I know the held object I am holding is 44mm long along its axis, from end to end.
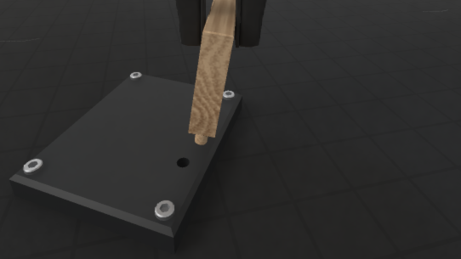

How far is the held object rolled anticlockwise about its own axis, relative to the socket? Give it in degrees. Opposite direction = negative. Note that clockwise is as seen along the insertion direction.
14

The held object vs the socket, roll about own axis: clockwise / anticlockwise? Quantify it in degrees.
Anticlockwise, 14 deg

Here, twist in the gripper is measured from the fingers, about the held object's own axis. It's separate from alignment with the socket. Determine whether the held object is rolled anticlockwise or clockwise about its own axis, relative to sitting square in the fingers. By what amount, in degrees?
Clockwise, 4 deg

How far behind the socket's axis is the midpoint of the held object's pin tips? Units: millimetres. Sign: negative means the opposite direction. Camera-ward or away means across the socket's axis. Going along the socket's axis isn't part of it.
1

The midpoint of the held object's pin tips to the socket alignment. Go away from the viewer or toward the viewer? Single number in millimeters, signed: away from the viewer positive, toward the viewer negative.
-1
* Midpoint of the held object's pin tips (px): (205, 117)
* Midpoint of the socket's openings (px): (197, 138)
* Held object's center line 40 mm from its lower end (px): (221, 23)
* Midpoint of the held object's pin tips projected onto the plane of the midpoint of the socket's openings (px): (205, 135)
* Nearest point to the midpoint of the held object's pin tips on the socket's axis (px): (197, 120)
